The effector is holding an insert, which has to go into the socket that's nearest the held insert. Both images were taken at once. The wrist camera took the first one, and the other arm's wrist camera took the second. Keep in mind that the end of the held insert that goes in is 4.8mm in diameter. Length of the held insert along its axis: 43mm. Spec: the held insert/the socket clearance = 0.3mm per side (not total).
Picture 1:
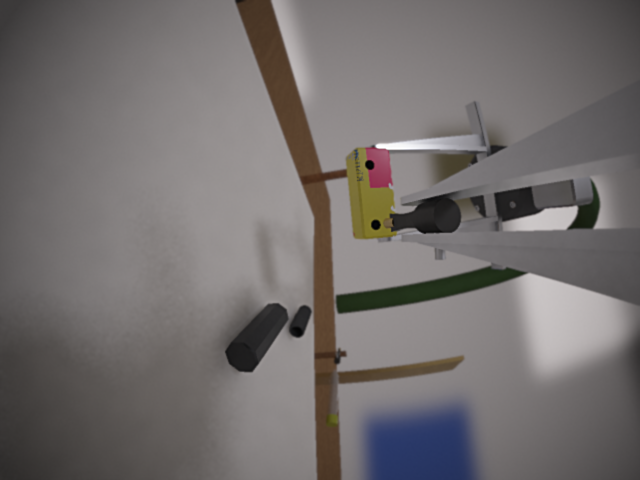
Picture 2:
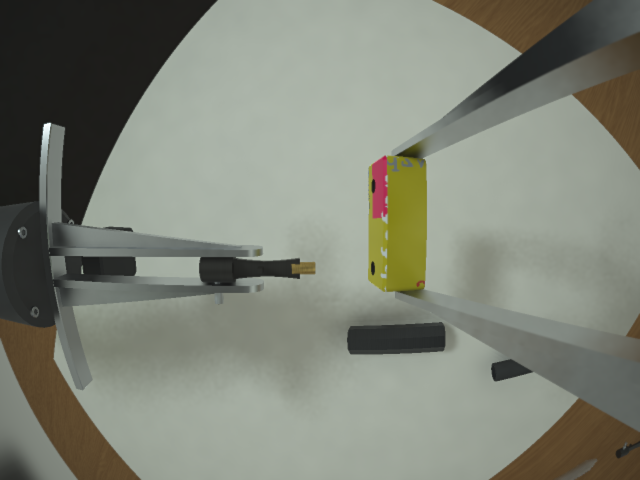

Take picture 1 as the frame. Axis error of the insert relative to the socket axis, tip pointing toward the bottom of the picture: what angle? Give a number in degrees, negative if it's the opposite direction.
1

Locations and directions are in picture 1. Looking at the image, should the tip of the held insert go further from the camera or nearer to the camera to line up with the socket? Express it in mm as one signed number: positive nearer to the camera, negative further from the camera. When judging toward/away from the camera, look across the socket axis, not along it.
-3.4

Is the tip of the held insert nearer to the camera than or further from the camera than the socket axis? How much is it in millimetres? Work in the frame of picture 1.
nearer, 3.4 mm
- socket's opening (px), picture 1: [375, 224]
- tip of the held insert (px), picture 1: [388, 223]
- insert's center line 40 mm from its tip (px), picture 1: [442, 216]
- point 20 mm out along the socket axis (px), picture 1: [393, 223]
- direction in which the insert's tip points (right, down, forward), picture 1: [-0.25, -0.02, 0.97]
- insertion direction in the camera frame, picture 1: [-0.25, -0.03, 0.97]
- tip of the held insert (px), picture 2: [315, 268]
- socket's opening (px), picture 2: [372, 268]
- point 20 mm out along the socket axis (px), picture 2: [320, 269]
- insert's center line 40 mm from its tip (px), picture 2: [210, 268]
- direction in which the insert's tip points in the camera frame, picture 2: [0.99, 0.00, 0.16]
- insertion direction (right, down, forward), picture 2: [0.99, -0.01, 0.16]
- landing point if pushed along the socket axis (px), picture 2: [370, 266]
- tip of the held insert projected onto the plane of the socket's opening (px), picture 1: [369, 225]
